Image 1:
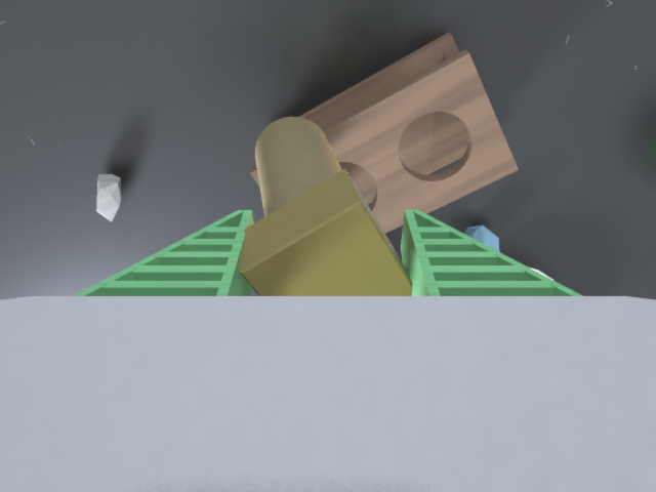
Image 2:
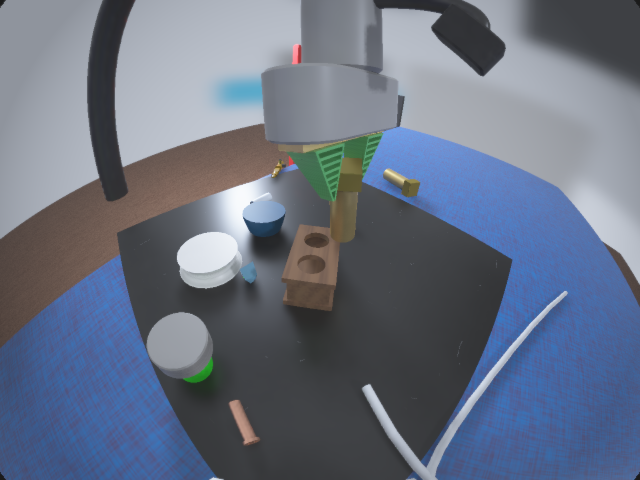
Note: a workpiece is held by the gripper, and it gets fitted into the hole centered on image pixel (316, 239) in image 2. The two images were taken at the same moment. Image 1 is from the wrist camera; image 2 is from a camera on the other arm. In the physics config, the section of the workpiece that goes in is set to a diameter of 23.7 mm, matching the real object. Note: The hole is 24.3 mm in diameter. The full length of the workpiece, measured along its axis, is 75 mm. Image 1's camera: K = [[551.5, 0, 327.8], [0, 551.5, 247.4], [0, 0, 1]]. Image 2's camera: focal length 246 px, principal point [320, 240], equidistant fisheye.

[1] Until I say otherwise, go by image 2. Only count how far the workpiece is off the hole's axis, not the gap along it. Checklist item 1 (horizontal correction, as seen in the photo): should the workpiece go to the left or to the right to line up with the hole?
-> Left

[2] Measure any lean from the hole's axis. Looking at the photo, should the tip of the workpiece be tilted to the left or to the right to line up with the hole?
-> To the left.

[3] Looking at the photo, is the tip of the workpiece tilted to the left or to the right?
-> To the right.

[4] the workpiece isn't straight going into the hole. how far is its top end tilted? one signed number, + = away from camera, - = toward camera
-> -9°

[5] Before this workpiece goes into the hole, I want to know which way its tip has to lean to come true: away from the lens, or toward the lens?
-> Toward the lens

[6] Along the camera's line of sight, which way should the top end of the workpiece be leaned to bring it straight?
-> Away from the camera

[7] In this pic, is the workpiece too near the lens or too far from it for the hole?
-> Too far

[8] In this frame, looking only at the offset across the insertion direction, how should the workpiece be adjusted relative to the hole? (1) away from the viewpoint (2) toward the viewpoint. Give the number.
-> 2

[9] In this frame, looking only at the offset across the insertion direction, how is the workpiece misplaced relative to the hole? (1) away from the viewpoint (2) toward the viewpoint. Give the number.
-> 1
